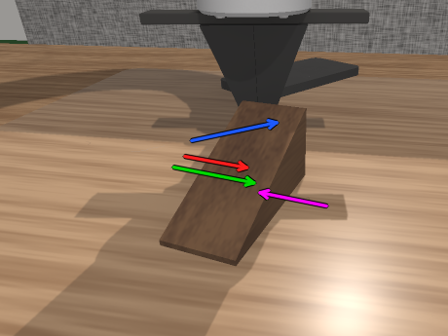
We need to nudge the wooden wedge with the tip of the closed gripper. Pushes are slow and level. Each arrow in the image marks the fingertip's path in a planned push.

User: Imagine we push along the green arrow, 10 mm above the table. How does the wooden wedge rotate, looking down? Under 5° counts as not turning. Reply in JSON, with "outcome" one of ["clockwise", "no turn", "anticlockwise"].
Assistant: {"outcome": "anticlockwise"}
